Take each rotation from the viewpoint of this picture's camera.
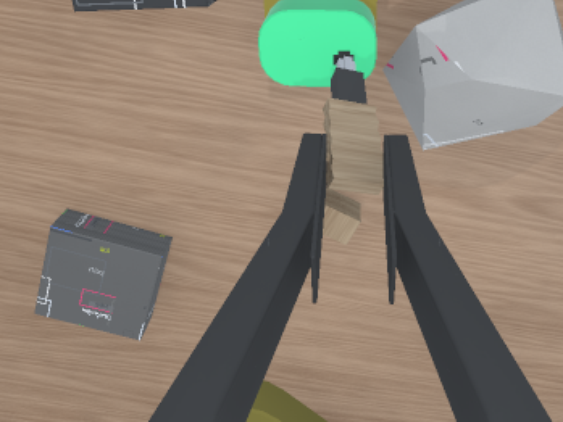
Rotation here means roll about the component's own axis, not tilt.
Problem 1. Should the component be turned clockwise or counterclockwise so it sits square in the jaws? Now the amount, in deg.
counterclockwise, 19°

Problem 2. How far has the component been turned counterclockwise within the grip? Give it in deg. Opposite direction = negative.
-19
